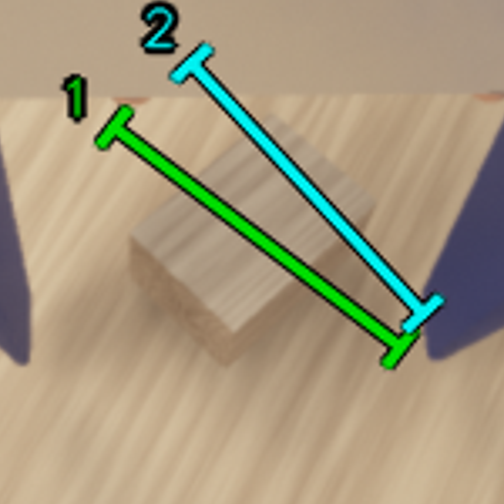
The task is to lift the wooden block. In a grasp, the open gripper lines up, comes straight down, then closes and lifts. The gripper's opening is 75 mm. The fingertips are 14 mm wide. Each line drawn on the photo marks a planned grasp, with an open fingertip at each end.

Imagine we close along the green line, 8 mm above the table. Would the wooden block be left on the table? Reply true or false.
false
